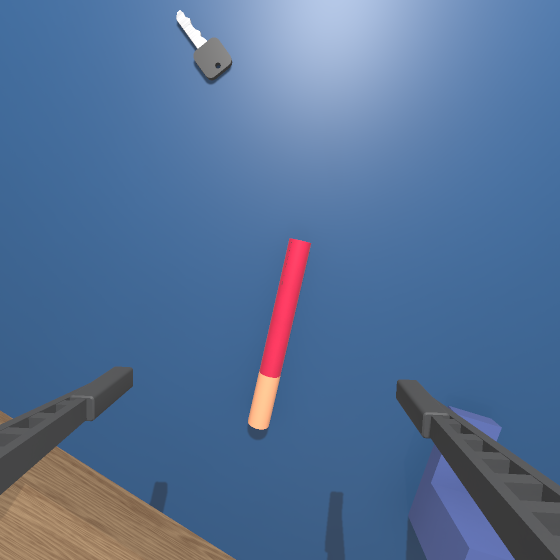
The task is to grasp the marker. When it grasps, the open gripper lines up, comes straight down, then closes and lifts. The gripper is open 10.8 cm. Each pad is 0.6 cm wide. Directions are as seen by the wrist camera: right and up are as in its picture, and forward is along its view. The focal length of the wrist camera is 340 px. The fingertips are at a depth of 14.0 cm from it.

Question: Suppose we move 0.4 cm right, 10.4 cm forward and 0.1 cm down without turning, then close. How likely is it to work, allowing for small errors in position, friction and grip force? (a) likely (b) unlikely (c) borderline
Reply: b

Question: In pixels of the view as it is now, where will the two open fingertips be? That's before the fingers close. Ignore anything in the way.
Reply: (201, 337) and (351, 343)

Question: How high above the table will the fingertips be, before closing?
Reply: 1.4 cm
